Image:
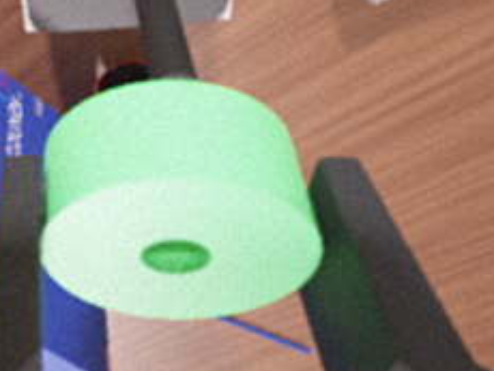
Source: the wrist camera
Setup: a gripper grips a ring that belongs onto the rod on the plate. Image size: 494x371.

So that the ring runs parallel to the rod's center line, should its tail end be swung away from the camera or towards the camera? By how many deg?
towards, 5 deg

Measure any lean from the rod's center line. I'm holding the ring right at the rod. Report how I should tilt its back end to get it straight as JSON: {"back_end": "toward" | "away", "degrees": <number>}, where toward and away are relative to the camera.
{"back_end": "toward", "degrees": 5}
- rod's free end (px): (176, 91)
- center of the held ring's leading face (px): (164, 160)
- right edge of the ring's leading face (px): (291, 148)
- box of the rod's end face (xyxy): [152, 73, 200, 108]
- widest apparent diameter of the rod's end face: 48 px
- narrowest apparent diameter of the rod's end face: 34 px
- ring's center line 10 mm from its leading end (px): (172, 230)
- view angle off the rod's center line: 43 deg
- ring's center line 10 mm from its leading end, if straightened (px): (176, 226)
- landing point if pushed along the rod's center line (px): (150, 91)
